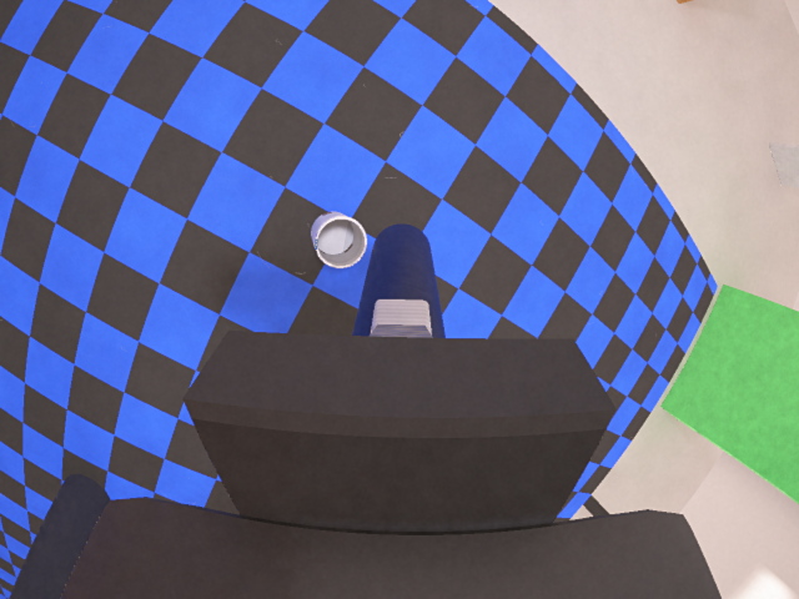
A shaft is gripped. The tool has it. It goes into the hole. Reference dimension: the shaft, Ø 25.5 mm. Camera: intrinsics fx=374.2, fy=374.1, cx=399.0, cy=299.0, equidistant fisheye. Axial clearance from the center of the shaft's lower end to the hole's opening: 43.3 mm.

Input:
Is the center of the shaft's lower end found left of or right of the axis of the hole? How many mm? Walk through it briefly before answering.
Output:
Tip at (401,251), hole at (341,242)
Gap along the axis ≈ 43.3 mm
Pushed straight in, it lands at (379,238)
Its miss has a component of 38.2 px right
Scale that way ≈ 1.82 px/mm
Offset = 38.2 / 1.82 = 21.0 mm
Final answer: right, 21.0 mm

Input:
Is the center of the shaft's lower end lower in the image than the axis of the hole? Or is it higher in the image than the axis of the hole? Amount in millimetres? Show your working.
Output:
Tip at (401,251), hole at (341,242)
Gap along the axis ≈ 43.3 mm
Pushed straight in, it lands at (379,238)
Its miss has a component of 2.1 px up in the image
Scale that way ≈ 1.82 px/mm
Offset = 2.1 / 1.82 = 1.2 mm
Final answer: higher, 1.2 mm

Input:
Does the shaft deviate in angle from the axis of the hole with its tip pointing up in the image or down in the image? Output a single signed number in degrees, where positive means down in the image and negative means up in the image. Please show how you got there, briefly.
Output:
Tip at (401,251)
30 mm back along its center line: (400,280)
If it were straight, that would be at (425,265)
The difference has a component of 14.5 px down in the image
At about 2.67 px/mm, that's 14.5 / 2.67 = 5.4 mm
Its tail end leans asin(5.4 / 30) = 10° that way, so its tip points up in the image
Final answer: -10

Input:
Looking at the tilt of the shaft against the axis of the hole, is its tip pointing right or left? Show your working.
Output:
Tip at (401,251)
30 mm back along its center line: (400,280)
If it were straight, that would be at (425,265)
The difference has a component of 22.7 px left
At about 2.61 px/mm, that's 22.7 / 2.61 = 8.7 mm
Its tail end leans asin(8.7 / 30) = 17° that way, so its tip points right
Final answer: right
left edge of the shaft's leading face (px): (372,250)
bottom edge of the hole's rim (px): (342,266)
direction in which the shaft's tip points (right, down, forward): [0.02, -0.47, 0.88]
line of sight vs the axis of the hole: 11°
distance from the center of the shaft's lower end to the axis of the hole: 21.0 mm
